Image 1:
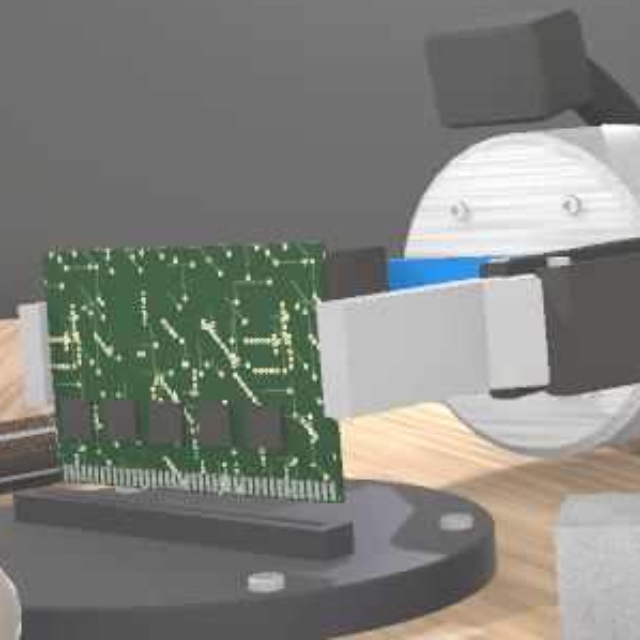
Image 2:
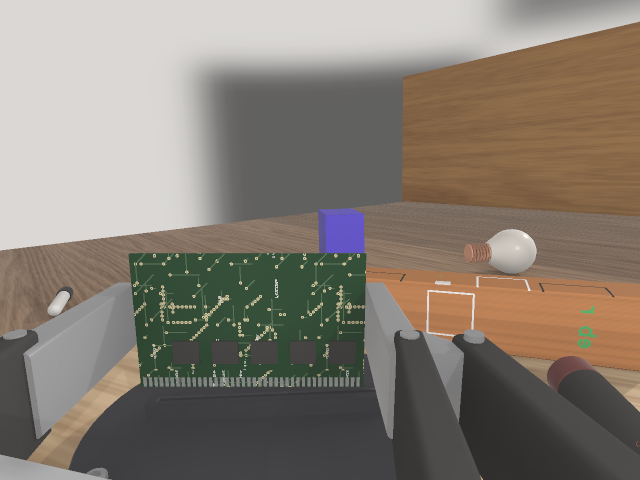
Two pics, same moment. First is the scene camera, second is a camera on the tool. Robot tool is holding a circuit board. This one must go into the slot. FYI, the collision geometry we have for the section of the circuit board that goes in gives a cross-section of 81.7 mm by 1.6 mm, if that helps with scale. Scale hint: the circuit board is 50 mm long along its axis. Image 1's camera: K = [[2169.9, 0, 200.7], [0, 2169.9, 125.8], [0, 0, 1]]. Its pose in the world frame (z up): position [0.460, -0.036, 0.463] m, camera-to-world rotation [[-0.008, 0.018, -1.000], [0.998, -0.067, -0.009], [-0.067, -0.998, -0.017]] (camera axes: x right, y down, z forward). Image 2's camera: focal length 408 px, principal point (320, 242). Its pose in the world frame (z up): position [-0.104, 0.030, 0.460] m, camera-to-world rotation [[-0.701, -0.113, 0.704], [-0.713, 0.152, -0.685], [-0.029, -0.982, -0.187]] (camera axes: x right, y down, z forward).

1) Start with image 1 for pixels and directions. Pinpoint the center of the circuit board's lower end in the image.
(193, 491)

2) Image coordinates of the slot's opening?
(172, 506)

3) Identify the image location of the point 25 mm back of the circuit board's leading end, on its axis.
(184, 370)

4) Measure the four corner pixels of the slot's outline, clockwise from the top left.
(40, 492), (47, 491), (321, 522), (314, 524)

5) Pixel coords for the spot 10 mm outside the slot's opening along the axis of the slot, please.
(169, 459)

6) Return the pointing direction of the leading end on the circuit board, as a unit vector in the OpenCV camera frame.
[0.08, 1.00, -0.01]

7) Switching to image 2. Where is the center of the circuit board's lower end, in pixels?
(252, 386)

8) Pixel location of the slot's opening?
(270, 394)

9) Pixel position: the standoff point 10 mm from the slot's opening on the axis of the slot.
(268, 369)

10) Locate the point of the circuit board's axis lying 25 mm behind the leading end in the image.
(250, 322)

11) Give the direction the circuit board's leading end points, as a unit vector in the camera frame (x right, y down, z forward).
[0.00, 0.98, 0.20]

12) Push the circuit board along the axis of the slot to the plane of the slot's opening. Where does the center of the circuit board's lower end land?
(253, 395)

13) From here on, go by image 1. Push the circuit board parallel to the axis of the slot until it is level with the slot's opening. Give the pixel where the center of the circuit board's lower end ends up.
(195, 509)

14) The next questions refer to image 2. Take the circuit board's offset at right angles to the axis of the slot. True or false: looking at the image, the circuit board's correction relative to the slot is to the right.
True

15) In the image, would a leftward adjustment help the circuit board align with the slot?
No

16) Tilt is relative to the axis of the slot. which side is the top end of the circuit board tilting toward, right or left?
right

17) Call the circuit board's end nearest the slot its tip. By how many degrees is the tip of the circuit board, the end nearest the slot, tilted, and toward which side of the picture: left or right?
2° to the left

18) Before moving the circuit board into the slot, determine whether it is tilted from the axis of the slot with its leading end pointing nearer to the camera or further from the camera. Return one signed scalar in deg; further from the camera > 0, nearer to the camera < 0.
1

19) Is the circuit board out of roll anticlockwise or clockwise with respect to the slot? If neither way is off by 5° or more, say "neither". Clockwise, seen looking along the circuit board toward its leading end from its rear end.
neither

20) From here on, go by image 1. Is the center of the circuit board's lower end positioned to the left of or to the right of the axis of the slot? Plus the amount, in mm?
5 mm right

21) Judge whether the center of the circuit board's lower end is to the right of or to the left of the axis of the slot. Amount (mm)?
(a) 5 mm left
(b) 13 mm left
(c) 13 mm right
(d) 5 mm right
d
